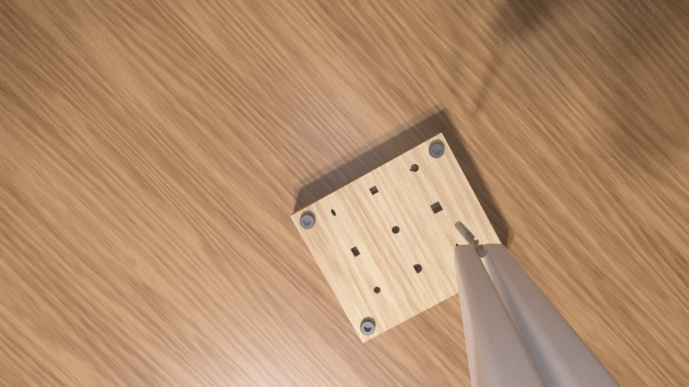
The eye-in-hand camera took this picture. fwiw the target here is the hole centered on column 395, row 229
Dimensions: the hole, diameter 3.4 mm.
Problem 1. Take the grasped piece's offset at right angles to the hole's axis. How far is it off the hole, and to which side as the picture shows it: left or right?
20 mm to the right
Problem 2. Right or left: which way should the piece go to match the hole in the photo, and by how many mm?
Left, 20 mm
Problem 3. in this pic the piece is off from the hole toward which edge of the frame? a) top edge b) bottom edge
a
